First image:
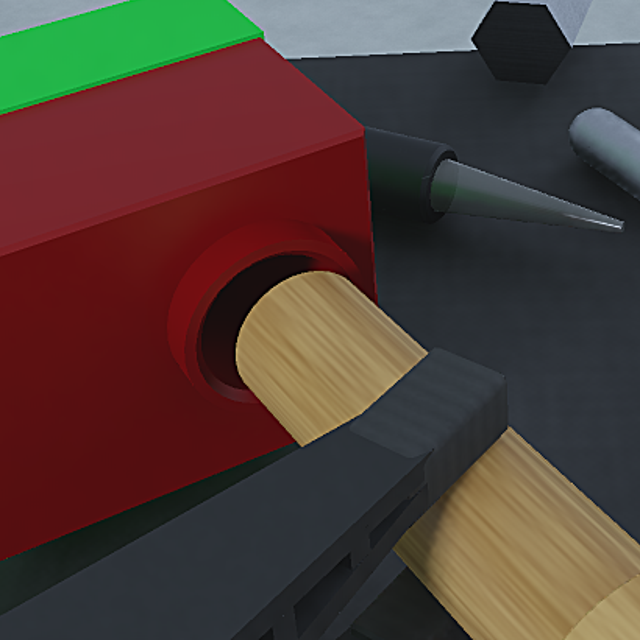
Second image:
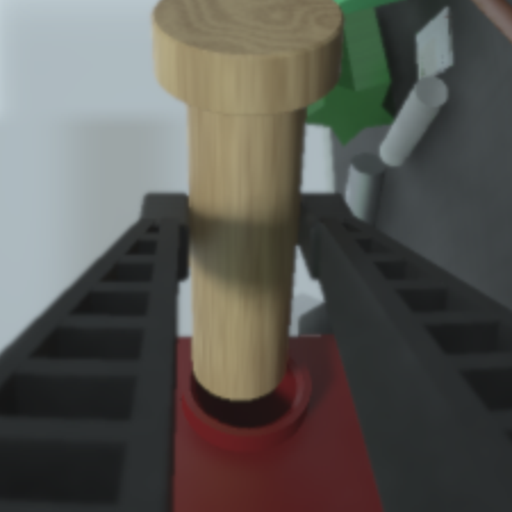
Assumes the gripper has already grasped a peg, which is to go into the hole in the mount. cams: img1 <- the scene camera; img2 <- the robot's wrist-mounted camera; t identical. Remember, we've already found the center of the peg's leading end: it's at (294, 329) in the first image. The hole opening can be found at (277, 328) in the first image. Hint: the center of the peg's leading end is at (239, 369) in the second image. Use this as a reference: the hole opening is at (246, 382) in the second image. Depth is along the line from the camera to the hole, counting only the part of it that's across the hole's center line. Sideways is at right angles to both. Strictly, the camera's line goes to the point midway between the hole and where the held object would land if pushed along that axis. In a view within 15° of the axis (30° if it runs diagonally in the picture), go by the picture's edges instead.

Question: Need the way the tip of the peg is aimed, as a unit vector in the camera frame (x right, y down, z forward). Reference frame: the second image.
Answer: [0.05, 0.81, 0.59]

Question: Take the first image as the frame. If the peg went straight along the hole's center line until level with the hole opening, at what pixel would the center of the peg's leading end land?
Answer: (283, 316)

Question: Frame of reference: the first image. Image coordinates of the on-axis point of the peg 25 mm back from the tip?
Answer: (388, 424)

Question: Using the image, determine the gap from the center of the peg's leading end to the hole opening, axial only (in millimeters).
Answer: 3.4 mm

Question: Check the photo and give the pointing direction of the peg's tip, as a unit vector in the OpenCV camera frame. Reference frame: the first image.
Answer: [-0.49, -0.43, 0.76]

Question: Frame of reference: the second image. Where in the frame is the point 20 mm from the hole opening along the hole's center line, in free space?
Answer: (252, 322)

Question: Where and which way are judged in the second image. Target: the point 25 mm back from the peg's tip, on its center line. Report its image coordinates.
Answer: (242, 286)

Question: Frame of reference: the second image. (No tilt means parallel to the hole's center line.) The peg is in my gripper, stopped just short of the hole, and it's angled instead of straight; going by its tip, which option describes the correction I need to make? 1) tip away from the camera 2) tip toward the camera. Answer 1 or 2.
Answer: 1

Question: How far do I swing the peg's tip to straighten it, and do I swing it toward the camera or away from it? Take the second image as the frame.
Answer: 2°, away from the camera

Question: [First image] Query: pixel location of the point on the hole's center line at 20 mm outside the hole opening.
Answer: (344, 407)

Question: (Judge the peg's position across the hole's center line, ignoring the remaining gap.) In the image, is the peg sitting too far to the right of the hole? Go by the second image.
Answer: No

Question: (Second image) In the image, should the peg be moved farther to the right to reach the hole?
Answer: Yes

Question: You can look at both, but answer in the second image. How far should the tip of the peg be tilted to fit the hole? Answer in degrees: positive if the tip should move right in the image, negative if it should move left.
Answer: -2°

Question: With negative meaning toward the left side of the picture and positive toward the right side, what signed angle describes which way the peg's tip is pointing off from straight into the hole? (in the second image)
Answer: +2°

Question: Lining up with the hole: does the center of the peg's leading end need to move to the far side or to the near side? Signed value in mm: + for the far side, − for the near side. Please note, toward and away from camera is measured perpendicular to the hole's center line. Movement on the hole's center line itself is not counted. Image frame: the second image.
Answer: -0.8

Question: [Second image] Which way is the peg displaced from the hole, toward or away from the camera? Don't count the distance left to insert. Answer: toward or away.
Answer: away

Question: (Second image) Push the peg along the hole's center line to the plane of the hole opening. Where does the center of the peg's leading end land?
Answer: (238, 378)
